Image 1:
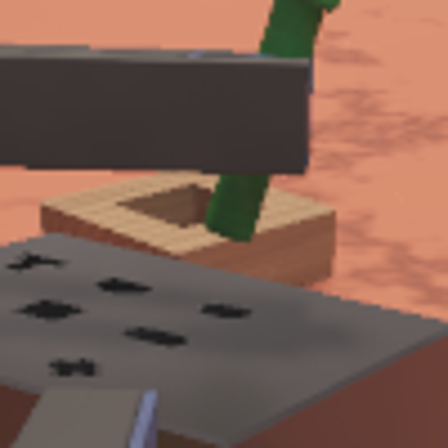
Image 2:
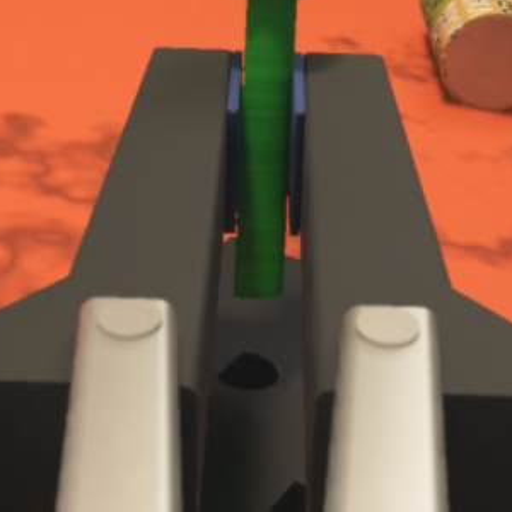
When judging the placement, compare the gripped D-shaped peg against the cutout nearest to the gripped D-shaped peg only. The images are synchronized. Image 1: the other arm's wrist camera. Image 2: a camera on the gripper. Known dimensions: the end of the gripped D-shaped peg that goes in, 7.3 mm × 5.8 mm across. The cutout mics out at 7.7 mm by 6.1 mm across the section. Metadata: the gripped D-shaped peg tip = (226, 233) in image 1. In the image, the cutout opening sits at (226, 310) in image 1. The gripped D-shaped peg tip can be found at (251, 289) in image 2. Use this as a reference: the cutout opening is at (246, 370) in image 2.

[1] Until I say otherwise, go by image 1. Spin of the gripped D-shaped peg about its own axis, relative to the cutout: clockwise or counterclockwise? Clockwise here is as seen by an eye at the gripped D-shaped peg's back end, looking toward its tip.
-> counterclockwise
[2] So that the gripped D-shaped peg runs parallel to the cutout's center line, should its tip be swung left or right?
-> right
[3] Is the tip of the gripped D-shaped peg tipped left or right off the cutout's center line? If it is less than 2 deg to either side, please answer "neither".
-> left
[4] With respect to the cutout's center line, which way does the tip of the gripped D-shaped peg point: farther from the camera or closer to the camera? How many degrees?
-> closer, 2.5 deg
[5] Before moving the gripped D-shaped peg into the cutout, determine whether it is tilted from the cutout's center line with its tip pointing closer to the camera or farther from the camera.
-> closer
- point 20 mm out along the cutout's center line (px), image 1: (234, 174)
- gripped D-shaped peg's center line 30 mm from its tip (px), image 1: (291, 31)
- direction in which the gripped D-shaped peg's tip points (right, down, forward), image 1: [-0.32, 0.91, 0.27]
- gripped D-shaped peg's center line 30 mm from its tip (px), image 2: (263, 32)
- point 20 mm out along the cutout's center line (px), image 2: (264, 220)
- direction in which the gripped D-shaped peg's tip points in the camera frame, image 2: [-0.05, 1.00, 0.09]
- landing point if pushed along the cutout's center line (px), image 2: (242, 372)
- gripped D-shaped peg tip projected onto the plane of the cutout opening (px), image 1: (222, 308)
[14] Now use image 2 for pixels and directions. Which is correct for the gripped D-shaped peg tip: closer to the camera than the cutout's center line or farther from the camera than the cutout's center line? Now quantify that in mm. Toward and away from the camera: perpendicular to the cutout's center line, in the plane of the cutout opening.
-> closer, 0.6 mm
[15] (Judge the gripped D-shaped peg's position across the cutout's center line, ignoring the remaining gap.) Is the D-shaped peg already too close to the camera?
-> Yes
